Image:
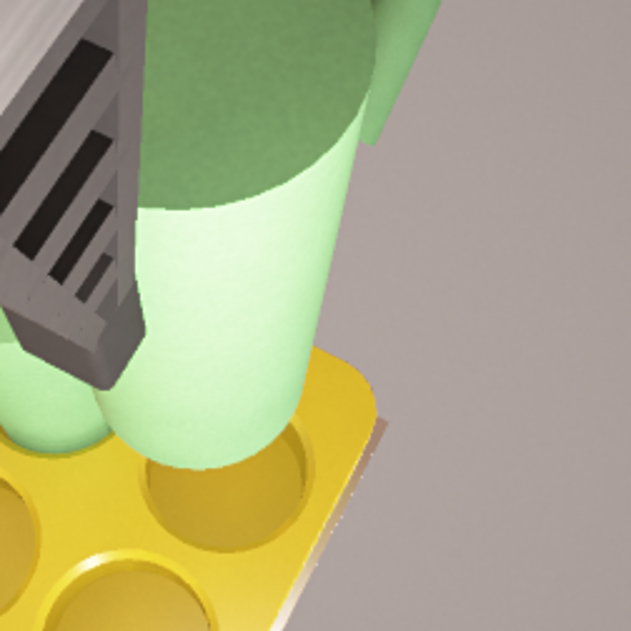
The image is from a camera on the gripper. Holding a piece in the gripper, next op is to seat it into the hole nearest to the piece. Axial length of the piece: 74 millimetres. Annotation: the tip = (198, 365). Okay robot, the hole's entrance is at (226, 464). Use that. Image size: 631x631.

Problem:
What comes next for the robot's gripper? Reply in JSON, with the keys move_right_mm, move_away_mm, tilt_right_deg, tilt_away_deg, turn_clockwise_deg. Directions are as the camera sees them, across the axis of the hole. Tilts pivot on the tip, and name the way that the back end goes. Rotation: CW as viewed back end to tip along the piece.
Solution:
{"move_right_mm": 4.7, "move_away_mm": 4.0, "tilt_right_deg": 0, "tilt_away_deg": 0, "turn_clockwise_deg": 0}

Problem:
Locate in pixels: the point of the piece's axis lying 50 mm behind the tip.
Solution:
(187, 189)

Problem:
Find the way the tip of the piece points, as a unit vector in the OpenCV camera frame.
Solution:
[-0.01, 0.32, 0.95]

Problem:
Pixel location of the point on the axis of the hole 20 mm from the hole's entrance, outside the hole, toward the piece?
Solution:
(226, 437)

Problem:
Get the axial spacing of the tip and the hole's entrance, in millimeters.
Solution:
69 mm

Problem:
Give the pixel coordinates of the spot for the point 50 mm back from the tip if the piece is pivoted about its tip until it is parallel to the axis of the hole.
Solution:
(188, 188)

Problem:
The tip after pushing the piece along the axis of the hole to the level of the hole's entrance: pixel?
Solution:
(204, 483)

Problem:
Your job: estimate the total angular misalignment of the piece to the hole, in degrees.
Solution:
0°
